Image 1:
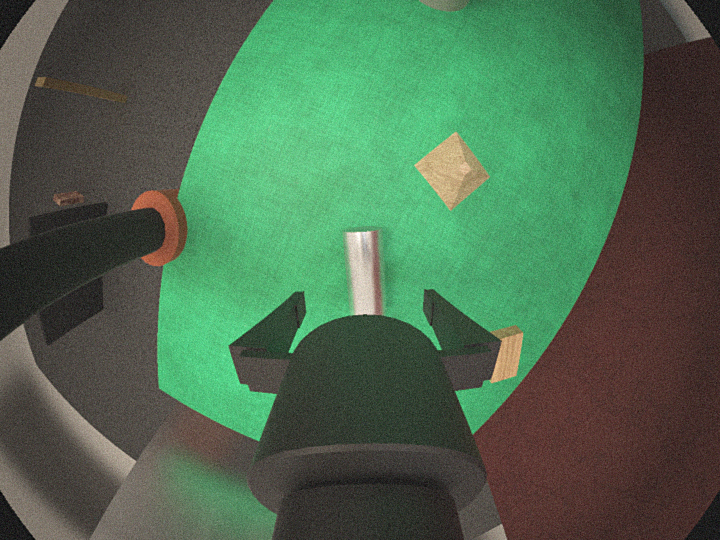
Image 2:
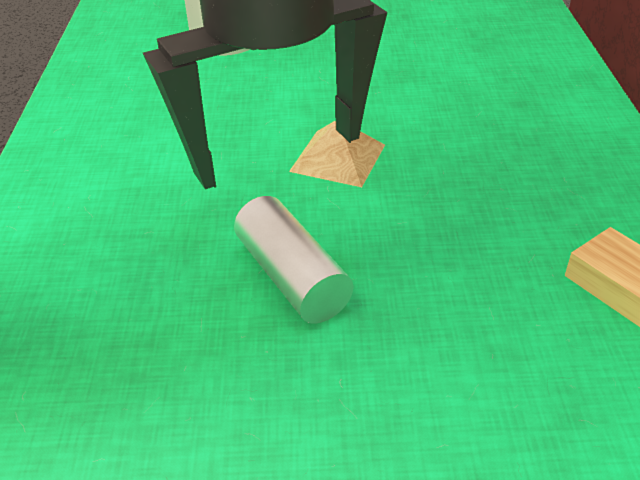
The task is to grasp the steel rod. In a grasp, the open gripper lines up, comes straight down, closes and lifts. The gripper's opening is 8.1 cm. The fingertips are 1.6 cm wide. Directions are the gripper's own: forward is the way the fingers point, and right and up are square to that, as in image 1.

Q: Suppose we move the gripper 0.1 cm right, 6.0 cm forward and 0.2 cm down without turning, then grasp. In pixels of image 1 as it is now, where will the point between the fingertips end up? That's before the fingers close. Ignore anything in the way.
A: [364, 276]

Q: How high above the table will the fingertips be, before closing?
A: 3.2 cm

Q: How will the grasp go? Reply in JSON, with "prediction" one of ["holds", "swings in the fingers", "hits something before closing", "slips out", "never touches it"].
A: {"prediction": "slips out"}

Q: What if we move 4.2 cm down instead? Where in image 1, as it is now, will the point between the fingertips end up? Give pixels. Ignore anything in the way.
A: [365, 352]

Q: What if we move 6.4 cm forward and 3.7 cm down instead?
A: [364, 309]
